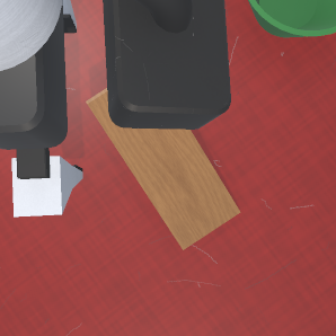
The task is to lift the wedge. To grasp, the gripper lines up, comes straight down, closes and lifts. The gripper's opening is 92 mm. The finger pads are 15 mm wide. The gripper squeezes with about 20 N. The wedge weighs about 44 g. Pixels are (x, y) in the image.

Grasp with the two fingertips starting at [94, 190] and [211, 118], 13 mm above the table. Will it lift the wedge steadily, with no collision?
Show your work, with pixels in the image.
Way in: clear.
The fingers overlap it by 3 mm from their tips.
Width at the pads: 47 mm
Once gripped, the pads press on it head-on.
Weight: about 44 g
Center of mass: [154, 142], 8 mm horizontally from the middle of where it's gripped
The pads can hold that.
Answer: Yes
